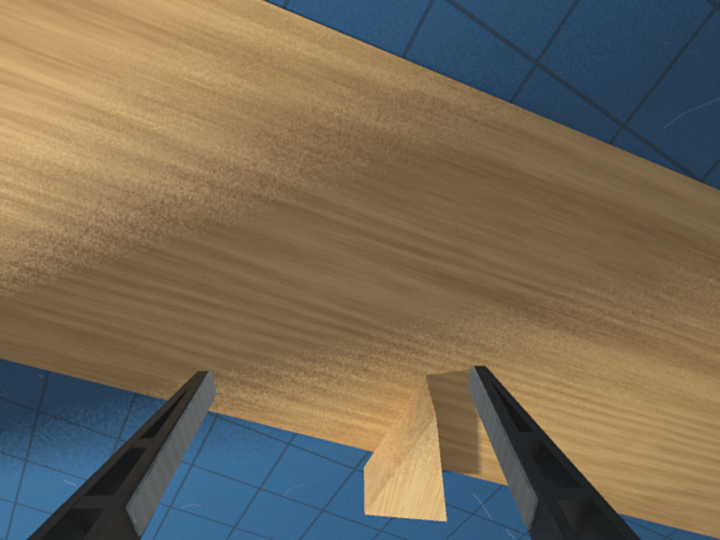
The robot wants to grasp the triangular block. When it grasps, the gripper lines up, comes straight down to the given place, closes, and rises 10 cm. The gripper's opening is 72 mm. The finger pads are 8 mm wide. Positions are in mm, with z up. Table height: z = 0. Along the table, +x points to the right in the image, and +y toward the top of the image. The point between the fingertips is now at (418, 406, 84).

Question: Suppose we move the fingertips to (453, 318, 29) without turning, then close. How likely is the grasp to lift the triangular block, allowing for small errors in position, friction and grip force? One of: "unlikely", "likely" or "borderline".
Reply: borderline

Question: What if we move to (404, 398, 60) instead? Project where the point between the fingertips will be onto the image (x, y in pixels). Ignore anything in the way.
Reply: (306, 352)

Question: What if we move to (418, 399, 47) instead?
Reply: (348, 330)

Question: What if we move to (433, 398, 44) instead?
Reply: (384, 327)

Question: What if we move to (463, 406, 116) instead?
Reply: (565, 490)

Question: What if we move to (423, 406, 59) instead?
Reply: (359, 331)

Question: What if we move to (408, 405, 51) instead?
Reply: (320, 322)

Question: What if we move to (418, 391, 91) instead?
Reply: (341, 439)

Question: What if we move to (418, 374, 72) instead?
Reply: (345, 430)
